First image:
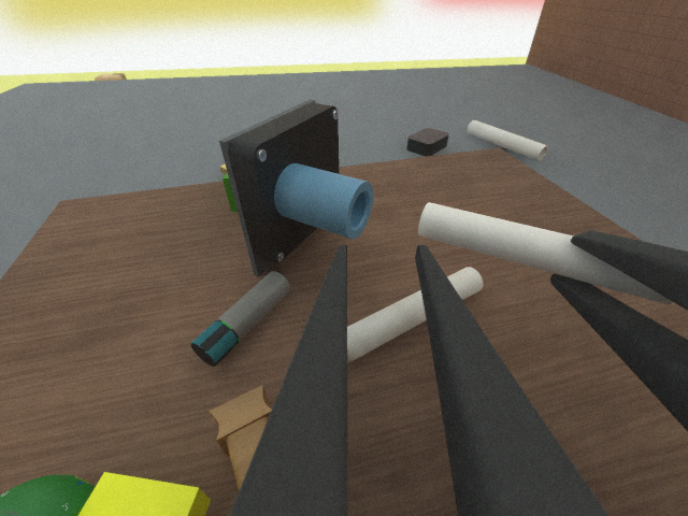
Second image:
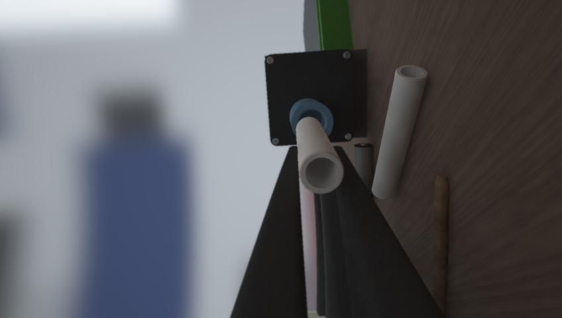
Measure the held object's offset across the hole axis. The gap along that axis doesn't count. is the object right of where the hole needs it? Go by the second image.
no
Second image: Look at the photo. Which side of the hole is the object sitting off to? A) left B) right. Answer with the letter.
A
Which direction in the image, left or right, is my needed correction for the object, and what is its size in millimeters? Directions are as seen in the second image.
Right, 6 mm
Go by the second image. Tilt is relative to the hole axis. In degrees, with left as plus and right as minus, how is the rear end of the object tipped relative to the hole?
+2.2°
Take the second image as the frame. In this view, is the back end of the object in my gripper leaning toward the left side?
Yes
